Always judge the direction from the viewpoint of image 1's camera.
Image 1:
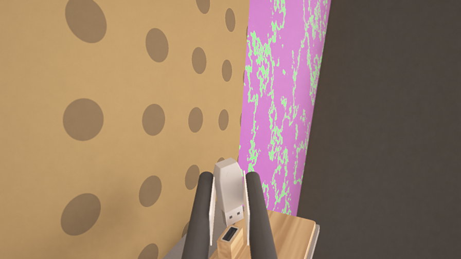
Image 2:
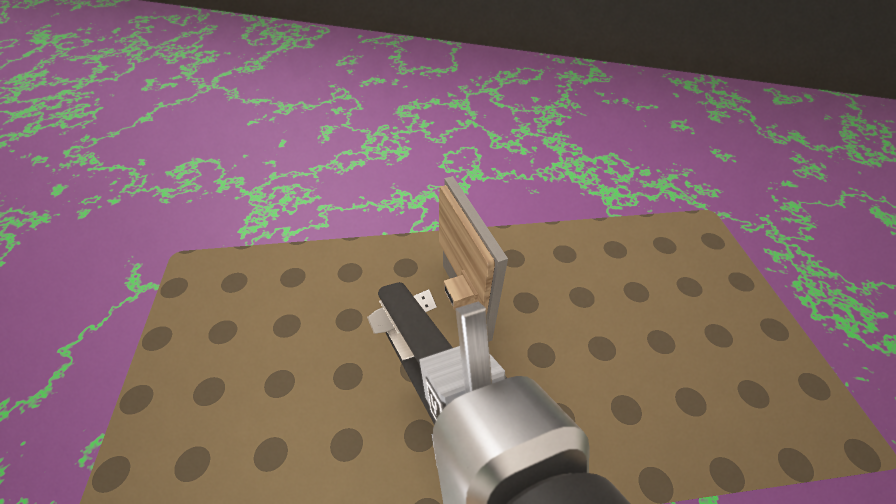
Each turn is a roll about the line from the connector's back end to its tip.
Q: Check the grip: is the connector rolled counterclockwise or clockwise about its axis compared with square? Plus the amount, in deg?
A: 30° counterclockwise
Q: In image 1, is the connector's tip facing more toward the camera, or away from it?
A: away
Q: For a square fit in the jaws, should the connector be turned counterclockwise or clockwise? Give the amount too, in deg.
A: 30° clockwise
